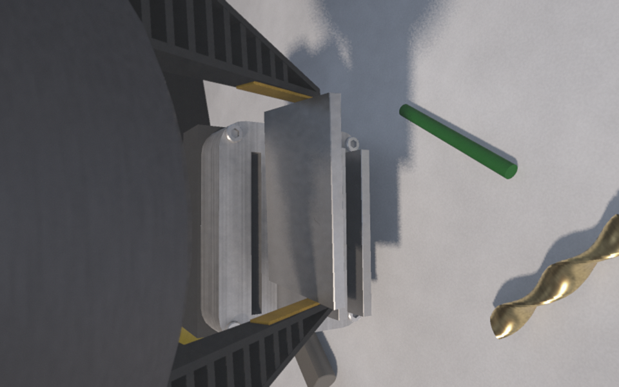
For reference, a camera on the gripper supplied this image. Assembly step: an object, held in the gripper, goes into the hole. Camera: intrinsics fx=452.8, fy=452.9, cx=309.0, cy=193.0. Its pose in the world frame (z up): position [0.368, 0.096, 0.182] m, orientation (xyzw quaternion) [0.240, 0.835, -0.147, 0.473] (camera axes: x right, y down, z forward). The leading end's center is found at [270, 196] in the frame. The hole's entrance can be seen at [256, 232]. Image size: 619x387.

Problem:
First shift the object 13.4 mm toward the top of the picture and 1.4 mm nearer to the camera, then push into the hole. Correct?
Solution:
No. That move goes the wrong way. Tilt the object's rear end 4° toward the top of the picture, pivoting on its leading end. Turn it 4° clockwise, as seen from its rear end. Shift the object 13.4 mm toward the bottom of the picture and 1.4 mm nearer to the camera. Then push it straight in.
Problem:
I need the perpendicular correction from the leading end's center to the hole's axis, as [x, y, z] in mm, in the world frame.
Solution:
[6.7, 11.6, 1.3]
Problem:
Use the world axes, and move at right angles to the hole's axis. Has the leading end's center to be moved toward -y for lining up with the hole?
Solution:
no
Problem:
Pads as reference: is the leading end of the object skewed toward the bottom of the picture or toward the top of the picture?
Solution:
up
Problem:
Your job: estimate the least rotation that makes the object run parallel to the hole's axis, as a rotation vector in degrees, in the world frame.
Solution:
[0, 0, 4]
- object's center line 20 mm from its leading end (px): [297, 198]
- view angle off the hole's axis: 24°
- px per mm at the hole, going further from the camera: 2.4
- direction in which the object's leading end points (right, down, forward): [-0.51, -0.03, 0.86]
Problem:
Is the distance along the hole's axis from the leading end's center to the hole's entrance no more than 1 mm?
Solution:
no
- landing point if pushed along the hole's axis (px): [259, 197]
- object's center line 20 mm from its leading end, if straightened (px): [297, 194]
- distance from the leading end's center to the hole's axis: 13.5 mm
